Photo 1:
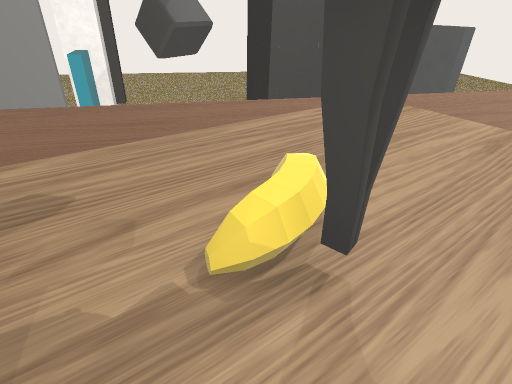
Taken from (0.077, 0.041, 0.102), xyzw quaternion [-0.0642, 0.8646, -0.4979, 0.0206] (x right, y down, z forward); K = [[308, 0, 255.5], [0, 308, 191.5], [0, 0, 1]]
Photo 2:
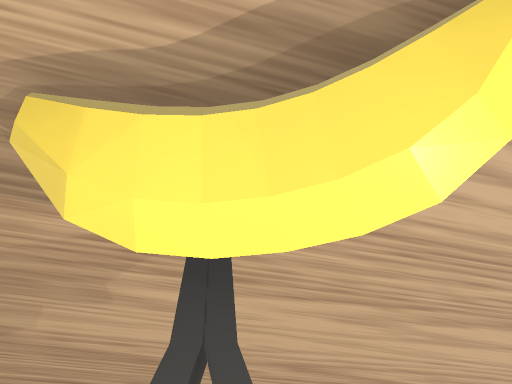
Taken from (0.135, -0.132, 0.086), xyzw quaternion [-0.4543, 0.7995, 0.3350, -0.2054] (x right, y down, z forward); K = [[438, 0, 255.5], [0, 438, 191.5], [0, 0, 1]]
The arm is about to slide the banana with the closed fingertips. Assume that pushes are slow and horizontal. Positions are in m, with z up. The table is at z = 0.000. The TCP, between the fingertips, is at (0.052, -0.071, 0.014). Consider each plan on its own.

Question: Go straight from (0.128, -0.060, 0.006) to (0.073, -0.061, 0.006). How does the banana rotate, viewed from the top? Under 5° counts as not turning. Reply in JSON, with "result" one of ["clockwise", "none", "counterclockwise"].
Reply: {"result": "counterclockwise"}

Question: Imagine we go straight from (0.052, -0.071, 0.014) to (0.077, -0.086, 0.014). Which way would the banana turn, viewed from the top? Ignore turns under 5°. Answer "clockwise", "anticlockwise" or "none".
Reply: clockwise

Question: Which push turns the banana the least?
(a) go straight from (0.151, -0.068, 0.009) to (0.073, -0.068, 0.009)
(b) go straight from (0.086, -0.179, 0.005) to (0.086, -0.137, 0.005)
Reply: (b)
